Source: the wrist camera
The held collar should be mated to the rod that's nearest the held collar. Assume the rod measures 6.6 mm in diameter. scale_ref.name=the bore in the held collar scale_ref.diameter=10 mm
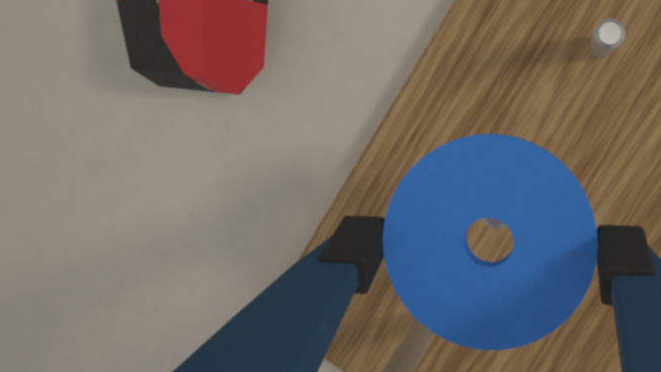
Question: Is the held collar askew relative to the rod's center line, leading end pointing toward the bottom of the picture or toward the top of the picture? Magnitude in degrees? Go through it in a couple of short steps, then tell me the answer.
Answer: Leading end at x=490, y=237
10 mm back along its center line: x=486, y=247
If it were straight, that would be at x=485, y=248
The difference has a component of 0.8 px toward the top of the picture
At about 5.1 px/mm, that's 0.8 / 5.1 = 0.2 mm
Its tail end leans asin(0.2 / 10) = 1° that way, so its leading end points toward the bottom of the picture
Answer: Down, 1°
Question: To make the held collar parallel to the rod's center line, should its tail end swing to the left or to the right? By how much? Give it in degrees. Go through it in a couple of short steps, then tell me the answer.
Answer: Leading end at x=490, y=237
10 mm back along its center line: x=486, y=247
If it were straight, that would be at x=485, y=248
The difference has a component of 1.5 px to the right
At about 5.08 px/mm, that's 1.5 / 5.08 = 0.3 mm
Its tail end leans asin(0.3 / 10) = 2° that way, so its leading end points to the left
Answer: Left, 2°
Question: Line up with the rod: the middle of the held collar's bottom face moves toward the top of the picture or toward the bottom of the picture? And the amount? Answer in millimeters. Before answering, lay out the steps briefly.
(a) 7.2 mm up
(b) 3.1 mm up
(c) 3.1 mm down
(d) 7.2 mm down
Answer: Leading end at x=490, y=237, rod at x=495, y=215
Gap along the axis ≈ 9.6 mm
Pushed straight on, it lands at x=495, y=229
Its miss has a component of 14.0 px toward the bottom of the picture
Scale that way ≈ 4.49 px/mm
Offset = 14.0 / 4.49 = 3.1 mm
Answer: b
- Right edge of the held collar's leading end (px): x=595, y=240
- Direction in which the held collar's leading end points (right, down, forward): [0.10, 0.00, 0.99]
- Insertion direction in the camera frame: [0.13, -0.01, 0.99]
